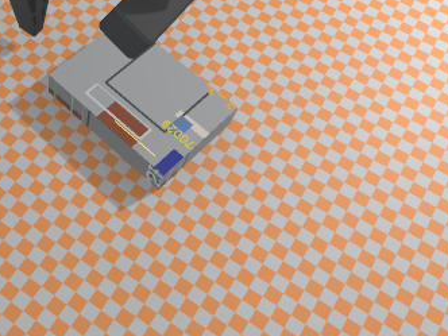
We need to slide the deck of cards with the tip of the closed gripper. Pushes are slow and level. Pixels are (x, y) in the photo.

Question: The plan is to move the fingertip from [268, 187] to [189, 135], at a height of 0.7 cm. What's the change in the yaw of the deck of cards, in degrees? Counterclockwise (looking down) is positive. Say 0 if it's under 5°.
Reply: 0
